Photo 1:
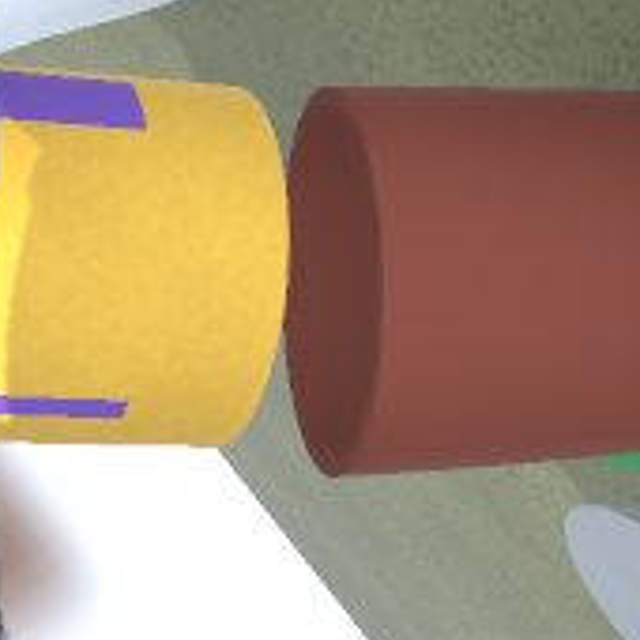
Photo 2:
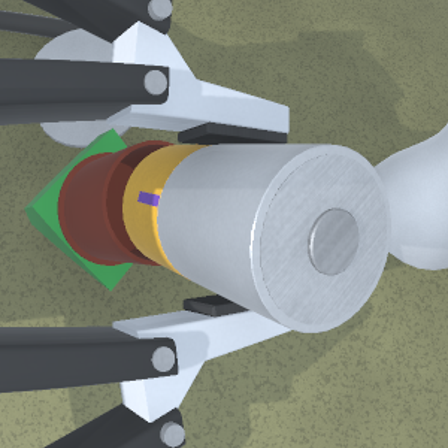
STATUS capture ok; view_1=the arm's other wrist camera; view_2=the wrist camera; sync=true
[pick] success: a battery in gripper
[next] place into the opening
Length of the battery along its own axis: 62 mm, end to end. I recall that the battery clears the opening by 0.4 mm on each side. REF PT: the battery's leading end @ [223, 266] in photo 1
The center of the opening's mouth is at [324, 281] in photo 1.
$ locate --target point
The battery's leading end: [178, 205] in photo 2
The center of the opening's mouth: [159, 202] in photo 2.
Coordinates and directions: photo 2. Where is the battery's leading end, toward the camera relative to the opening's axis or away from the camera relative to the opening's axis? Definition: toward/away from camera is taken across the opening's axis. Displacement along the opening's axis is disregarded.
away
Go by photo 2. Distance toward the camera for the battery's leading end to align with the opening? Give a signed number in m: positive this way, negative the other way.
0.001
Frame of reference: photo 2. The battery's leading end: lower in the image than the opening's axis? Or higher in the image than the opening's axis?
lower
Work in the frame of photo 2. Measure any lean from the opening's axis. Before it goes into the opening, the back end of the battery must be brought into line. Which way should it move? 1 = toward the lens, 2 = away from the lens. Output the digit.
2
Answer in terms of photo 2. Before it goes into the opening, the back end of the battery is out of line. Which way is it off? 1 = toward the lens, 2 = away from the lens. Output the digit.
1
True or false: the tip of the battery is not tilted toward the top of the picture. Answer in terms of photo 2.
False
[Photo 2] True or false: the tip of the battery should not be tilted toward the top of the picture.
True
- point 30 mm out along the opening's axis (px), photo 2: [217, 195]
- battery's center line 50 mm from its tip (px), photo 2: [291, 232]
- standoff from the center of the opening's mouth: 0.010 m
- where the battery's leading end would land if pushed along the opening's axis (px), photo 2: [162, 207]
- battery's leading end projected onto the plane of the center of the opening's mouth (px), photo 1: [323, 264]
